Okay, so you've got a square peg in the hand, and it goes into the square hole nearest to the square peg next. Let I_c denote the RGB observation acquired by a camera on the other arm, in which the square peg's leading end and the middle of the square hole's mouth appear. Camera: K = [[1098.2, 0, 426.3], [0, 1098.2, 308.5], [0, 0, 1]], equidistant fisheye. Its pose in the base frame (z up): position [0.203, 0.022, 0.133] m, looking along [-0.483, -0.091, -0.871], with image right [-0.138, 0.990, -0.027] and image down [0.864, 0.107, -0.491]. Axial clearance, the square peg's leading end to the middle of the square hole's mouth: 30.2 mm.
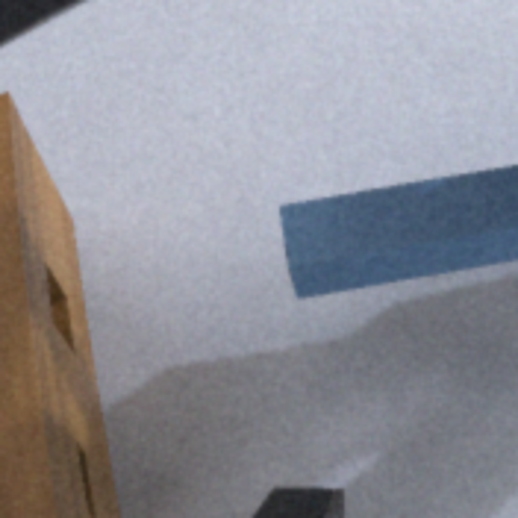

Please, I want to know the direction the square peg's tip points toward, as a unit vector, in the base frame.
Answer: [0.32, -0.95, 0.00]
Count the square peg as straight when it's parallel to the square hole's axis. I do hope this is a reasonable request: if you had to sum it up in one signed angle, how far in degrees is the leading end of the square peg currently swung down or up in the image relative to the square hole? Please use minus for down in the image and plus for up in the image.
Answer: +5°
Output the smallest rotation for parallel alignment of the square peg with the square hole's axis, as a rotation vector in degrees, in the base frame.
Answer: [0, 0, 6]
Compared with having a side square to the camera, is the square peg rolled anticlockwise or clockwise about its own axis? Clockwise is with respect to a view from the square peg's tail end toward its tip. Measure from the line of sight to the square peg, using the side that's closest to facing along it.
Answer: Clockwise
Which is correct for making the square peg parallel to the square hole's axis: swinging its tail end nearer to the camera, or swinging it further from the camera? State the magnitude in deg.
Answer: Further, 3°
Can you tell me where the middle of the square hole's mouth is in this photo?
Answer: [60, 308]
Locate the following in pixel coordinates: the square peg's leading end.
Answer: [287, 253]
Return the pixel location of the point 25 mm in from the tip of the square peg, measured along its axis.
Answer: [479, 219]
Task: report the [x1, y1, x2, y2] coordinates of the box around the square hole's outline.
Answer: [45, 260, 75, 356]
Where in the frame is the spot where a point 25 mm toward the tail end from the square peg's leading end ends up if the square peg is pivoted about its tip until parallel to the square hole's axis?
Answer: [473, 204]
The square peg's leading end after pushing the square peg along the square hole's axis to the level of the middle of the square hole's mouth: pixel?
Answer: [63, 314]
